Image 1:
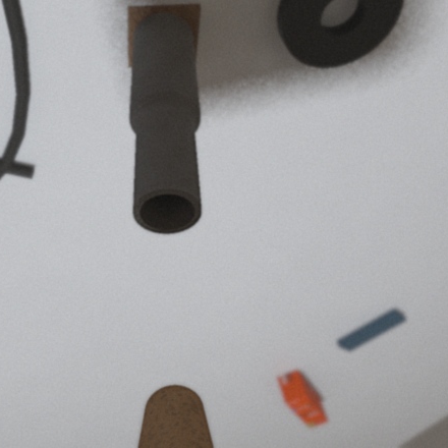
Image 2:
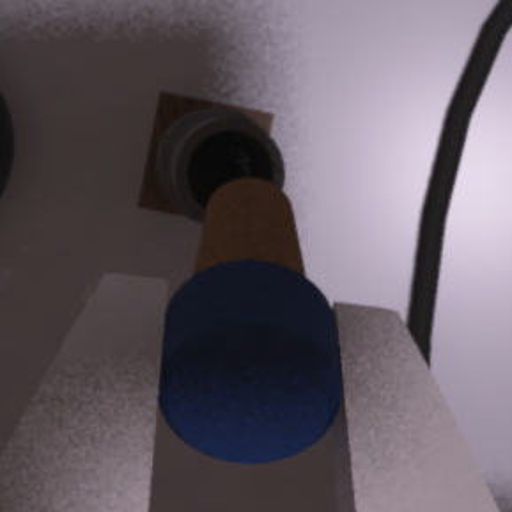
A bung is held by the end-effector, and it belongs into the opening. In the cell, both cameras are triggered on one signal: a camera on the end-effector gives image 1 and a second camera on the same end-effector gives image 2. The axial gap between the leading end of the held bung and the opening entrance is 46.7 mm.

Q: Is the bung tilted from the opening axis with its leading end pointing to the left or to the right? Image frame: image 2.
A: right
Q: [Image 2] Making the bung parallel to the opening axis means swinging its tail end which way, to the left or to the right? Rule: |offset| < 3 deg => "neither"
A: right
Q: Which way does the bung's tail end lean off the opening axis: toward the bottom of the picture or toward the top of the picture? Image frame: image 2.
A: down
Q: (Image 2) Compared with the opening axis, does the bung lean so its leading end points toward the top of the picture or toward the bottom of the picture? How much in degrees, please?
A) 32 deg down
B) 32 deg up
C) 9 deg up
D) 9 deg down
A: B
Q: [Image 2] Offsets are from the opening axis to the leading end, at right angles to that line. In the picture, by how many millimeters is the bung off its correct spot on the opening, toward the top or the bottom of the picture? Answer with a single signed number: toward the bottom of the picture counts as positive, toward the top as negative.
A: +3.0 mm
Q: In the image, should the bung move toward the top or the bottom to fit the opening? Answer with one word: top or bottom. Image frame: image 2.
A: top
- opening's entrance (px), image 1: [167, 212]
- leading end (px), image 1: [174, 411]
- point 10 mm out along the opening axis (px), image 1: [168, 246]
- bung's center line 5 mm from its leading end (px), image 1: [175, 432]
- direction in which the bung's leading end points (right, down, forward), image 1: [-0.04, -0.18, 0.98]
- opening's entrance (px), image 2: [230, 173]
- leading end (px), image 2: [249, 214]
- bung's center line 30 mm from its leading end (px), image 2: [248, 396]
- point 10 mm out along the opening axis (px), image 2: [234, 176]
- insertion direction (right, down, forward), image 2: [-0.04, 0.11, 0.99]
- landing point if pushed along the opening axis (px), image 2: [225, 194]
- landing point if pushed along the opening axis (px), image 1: [168, 204]
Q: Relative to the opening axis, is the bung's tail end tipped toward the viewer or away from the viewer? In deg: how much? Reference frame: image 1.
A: toward, 32 deg
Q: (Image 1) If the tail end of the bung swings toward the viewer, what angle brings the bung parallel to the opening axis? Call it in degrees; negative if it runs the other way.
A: -32
